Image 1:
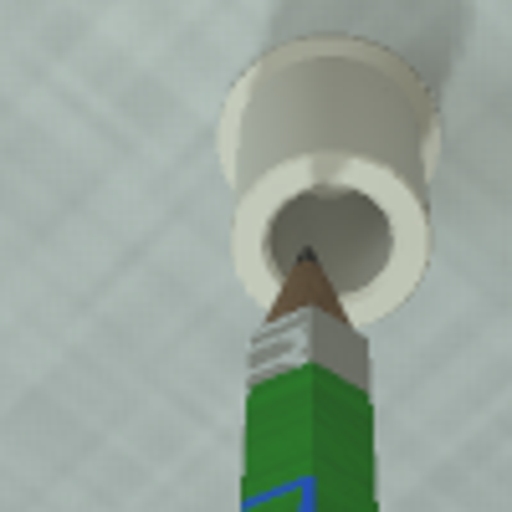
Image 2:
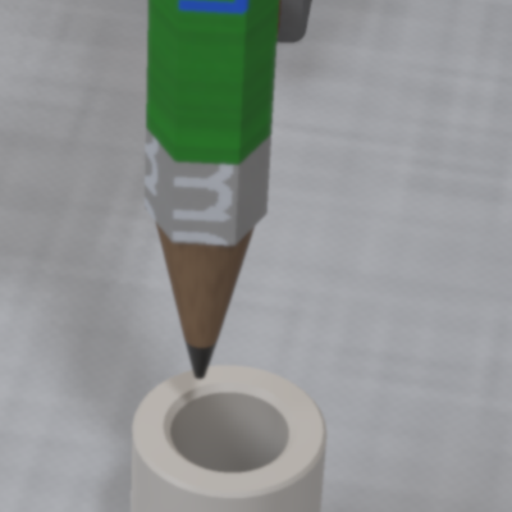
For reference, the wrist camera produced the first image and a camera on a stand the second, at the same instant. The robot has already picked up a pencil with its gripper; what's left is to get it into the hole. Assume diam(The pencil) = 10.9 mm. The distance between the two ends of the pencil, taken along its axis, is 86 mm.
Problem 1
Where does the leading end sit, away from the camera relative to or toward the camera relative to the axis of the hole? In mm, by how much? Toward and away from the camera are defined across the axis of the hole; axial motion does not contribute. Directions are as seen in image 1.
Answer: Toward, 2.3 mm
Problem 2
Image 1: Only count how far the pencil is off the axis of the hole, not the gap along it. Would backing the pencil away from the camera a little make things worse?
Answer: No
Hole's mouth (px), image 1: (331, 245)
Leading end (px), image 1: (307, 252)
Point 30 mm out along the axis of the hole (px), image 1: (335, 417)
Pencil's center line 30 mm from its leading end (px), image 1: (307, 433)
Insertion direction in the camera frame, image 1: [0.00, -0.48, 0.88]
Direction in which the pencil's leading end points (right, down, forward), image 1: [0.00, -0.48, 0.88]
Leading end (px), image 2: (199, 375)
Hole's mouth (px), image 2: (230, 426)
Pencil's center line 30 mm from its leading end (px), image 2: (209, 116)
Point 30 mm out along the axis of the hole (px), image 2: (242, 175)
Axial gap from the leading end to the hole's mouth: 5.8 mm
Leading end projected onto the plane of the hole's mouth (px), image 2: (198, 421)
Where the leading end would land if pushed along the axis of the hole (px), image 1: (307, 223)
